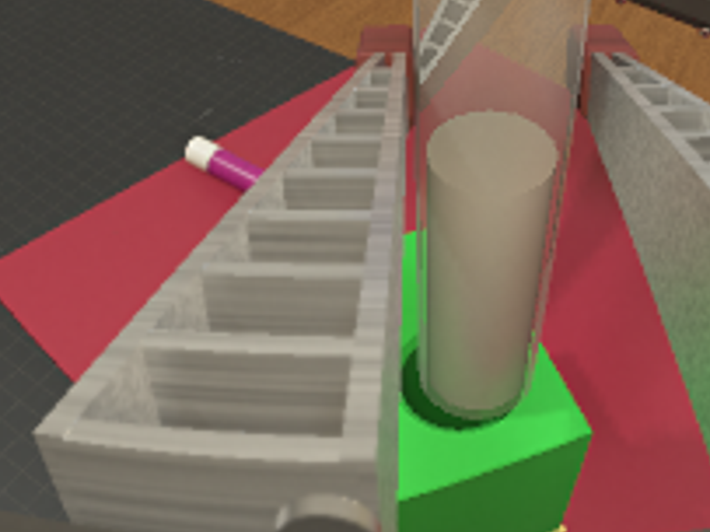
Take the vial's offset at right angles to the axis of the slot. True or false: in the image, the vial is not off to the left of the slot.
True

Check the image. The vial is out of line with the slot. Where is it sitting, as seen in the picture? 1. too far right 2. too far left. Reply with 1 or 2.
1
